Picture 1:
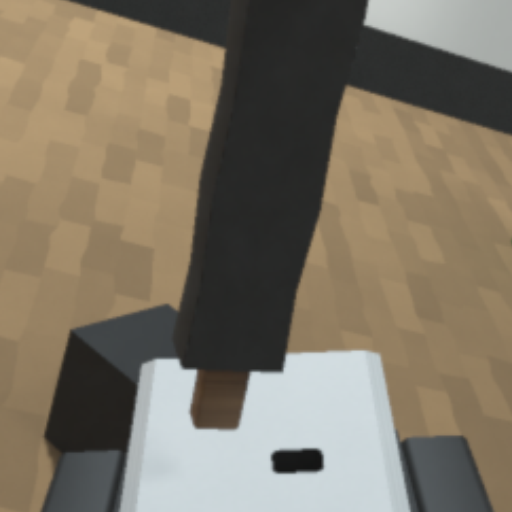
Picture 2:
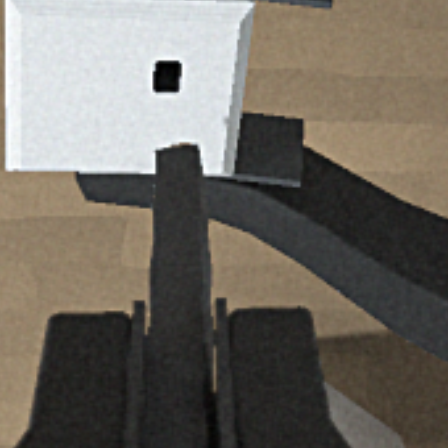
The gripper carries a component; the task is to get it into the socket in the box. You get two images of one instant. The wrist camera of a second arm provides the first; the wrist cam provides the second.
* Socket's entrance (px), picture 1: (297, 460)
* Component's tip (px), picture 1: (213, 421)
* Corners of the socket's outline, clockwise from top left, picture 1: (271, 450), (321, 448), (323, 471), (272, 473)
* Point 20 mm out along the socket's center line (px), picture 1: (292, 281)
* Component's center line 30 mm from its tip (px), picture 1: (278, 102)
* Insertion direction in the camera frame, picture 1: [0.02, 0.84, 0.54]
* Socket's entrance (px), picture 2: (167, 77)
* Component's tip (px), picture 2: (182, 157)
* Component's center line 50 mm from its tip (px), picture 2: (182, 374)
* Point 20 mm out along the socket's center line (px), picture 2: (176, 172)
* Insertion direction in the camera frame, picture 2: [-0.10, -0.62, 0.78]
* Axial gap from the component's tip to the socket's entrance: 6.9 mm
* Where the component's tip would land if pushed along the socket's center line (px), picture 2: (178, 126)
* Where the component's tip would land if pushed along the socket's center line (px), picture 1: (218, 478)
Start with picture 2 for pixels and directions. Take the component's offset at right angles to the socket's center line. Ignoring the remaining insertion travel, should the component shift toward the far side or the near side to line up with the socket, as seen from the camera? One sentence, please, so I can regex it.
It should shift toward the near side.
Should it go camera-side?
Yes.
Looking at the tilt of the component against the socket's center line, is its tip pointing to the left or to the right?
Right
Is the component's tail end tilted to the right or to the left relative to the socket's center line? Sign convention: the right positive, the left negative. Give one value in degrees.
-2
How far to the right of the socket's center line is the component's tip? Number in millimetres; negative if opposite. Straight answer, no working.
0.8
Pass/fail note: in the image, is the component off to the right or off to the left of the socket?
Off to the right
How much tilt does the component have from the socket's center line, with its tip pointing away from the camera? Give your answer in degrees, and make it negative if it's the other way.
14
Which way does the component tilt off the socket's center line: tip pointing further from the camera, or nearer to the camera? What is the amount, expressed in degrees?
Further, 14°
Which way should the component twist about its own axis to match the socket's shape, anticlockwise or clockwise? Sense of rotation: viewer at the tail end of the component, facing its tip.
Clockwise
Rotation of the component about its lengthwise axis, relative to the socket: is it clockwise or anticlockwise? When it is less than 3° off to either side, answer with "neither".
Anticlockwise
